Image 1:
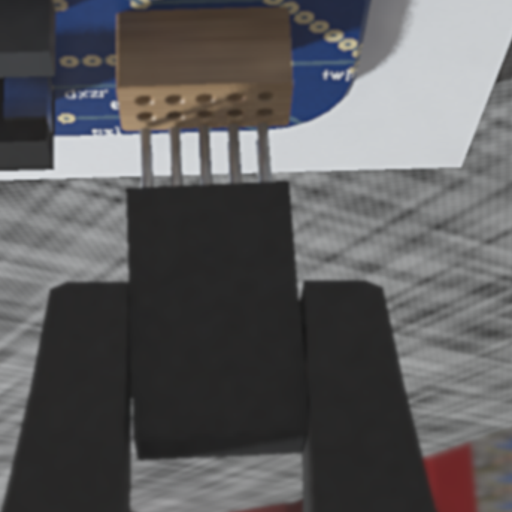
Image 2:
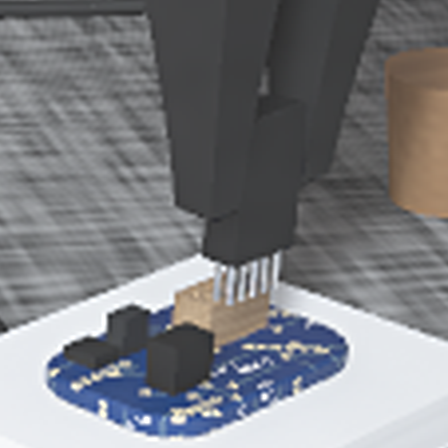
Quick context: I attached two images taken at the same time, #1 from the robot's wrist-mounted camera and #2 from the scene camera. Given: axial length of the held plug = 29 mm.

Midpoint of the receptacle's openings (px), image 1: (205, 107)
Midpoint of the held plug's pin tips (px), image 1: (203, 135)
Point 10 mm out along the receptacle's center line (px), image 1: (208, 214)
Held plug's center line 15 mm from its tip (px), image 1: (212, 292)
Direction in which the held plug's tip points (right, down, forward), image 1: [-0.04, -0.94, 0.34]
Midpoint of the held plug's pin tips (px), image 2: (245, 293)
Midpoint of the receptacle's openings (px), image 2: (223, 286)
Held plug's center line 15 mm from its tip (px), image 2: (252, 196)
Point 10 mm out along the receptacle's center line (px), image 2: (227, 223)
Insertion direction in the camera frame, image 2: [0.00, 0.91, 0.43]
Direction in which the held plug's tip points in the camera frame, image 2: [-0.01, 0.92, 0.40]
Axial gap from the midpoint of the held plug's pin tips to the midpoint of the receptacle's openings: 0.3 mm
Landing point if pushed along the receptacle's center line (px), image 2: (245, 295)
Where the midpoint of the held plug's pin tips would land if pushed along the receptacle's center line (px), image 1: (203, 132)

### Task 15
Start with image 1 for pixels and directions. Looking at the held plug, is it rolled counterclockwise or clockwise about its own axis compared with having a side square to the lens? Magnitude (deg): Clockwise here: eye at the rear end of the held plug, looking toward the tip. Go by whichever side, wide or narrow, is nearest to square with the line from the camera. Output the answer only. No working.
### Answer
2 degrees clockwise

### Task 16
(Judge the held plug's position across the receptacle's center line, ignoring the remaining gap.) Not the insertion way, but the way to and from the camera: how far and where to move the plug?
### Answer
4.2 mm closer to the camera

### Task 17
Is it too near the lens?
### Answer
No

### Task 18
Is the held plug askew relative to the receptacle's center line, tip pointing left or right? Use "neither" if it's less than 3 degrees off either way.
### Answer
neither
